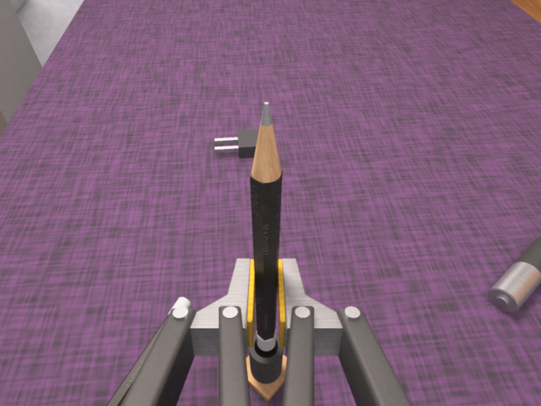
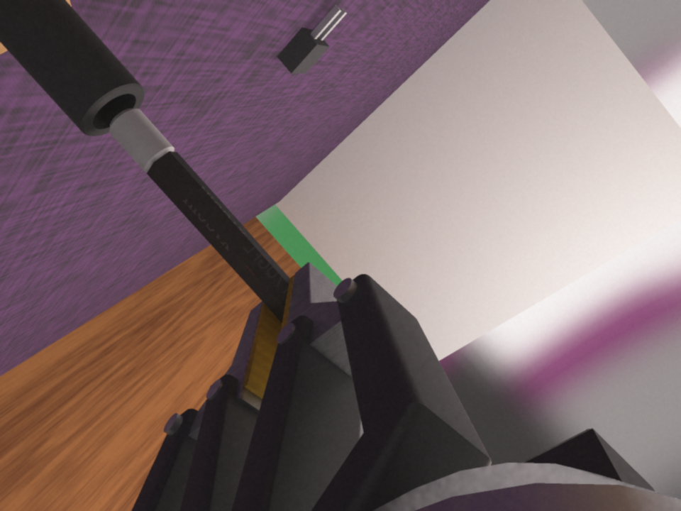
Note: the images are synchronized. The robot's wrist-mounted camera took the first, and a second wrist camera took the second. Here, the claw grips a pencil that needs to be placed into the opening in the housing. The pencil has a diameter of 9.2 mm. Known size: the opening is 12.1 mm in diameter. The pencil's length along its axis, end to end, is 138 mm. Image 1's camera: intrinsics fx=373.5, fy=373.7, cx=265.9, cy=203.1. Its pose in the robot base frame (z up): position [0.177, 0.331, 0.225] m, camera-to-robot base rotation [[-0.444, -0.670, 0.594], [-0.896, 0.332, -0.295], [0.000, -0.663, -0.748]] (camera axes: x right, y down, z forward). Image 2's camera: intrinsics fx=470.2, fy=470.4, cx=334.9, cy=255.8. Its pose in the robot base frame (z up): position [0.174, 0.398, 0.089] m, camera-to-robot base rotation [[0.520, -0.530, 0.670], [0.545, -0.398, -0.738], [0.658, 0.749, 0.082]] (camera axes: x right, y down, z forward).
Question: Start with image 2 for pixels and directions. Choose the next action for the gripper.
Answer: It's lined up and straight, so guide it straight in.
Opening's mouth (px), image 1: [266, 345]
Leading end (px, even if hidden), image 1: [266, 342]
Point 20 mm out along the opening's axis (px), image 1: [266, 329]
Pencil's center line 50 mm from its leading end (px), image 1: [266, 294]
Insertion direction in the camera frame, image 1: [0.00, 0.66, 0.75]
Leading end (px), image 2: [122, 118]
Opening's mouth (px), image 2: [115, 111]
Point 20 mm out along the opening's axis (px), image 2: [172, 175]
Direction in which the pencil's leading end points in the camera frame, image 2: [-0.66, -0.75, -0.08]
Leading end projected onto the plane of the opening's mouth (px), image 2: [116, 112]
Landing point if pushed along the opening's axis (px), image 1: [266, 344]
